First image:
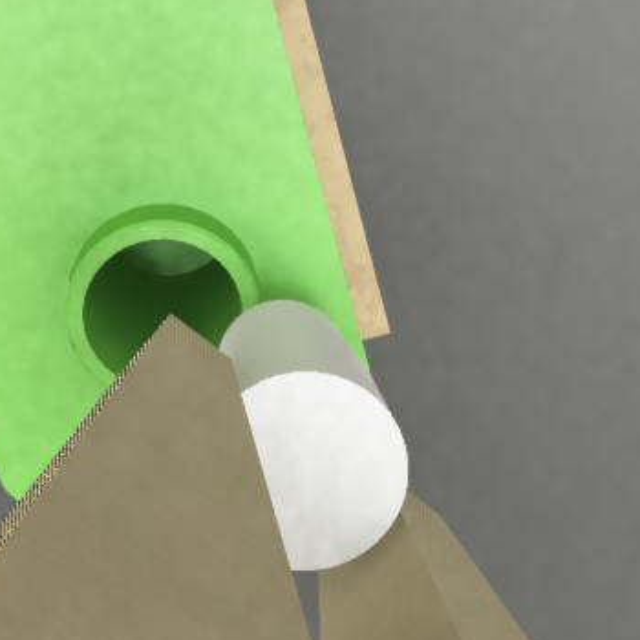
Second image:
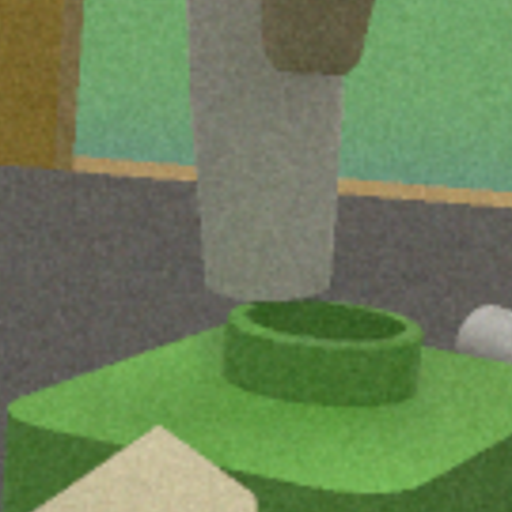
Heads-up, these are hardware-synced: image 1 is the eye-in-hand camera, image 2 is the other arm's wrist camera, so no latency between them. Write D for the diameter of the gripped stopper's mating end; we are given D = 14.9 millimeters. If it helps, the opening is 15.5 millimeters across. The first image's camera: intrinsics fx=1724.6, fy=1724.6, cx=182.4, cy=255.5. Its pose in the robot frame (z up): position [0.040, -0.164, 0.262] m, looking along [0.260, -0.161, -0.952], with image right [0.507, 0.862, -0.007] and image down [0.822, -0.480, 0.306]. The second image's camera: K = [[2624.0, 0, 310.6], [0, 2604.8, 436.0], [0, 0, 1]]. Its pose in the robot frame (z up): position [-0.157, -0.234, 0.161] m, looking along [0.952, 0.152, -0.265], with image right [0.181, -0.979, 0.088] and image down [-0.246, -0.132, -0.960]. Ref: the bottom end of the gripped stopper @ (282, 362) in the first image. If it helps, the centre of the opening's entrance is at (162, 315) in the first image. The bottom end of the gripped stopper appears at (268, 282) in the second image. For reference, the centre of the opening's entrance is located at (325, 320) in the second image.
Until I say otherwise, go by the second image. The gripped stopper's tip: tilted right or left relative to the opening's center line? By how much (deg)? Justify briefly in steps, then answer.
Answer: Tip at (268, 282)
20 mm back along its center line: (266, 87)
If it were straight, that would be at (285, 84)
The difference has a component of 17.9 px left
At about 10.22 px/mm, that's 17.9 / 10.22 = 1.8 mm
Its back end leans asin(1.8 / 20) = 5° that way, so its tip points right
Final answer: 5° right

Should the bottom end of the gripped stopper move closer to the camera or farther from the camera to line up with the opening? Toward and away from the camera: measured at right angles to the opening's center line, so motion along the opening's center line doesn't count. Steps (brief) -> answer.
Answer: The second image: tip at (268, 282), opening at (325, 320)
The first image: tip at (282, 362), opening at (162, 315)
Let g be the gap along the axis, d the offset away from the second image's camera, and s the offset to the right in the second image
s ≈ -6.0 mm
In the second image it looks 3.4 mm out along the axis: 0.98 g + 0.22 d = 3.4
In the first image it looks 11.8 mm across the axis (right is positive): 0.69 d - 0.73 s = 11.8
Solving: g = 1.1 mm, d = 10.8 mm
Final answer: closer

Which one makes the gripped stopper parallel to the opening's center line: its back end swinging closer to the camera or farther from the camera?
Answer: farther
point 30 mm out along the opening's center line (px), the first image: (155, 442)
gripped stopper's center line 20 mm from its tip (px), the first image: (293, 417)
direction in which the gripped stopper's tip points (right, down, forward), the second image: [0.00, 0.93, 0.36]
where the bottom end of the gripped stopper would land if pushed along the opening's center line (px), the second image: (267, 291)
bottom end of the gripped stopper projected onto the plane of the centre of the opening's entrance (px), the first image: (281, 359)

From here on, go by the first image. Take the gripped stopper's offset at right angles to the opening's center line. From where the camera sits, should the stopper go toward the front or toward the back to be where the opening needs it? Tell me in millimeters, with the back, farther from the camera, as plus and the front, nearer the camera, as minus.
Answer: -5.0 mm
